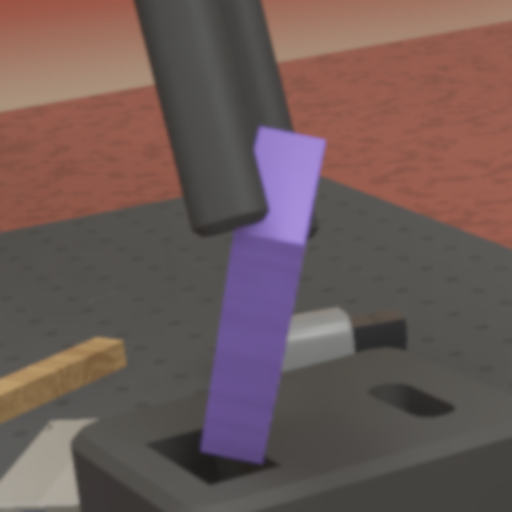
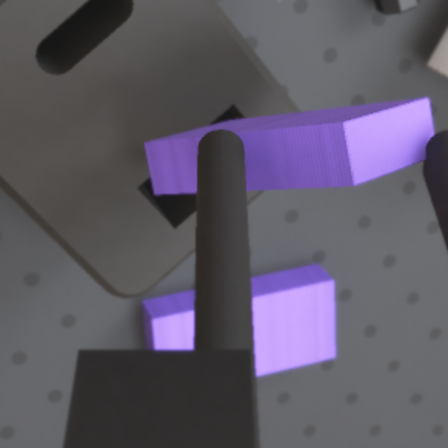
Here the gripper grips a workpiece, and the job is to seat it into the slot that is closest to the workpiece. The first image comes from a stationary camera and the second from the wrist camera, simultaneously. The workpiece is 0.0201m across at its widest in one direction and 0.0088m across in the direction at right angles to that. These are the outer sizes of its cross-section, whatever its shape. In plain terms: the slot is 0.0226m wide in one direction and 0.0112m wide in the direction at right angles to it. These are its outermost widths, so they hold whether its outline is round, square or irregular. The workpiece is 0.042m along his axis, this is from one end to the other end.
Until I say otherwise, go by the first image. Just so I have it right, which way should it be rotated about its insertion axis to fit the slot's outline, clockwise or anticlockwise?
Anticlockwise

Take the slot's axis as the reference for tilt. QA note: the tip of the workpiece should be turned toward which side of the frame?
Right

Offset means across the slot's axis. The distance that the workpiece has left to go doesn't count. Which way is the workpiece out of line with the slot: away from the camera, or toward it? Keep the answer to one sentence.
It is out of line away from the camera.

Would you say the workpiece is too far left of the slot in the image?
No

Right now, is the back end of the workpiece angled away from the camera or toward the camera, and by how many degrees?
Toward the camera, 30.7 degrees
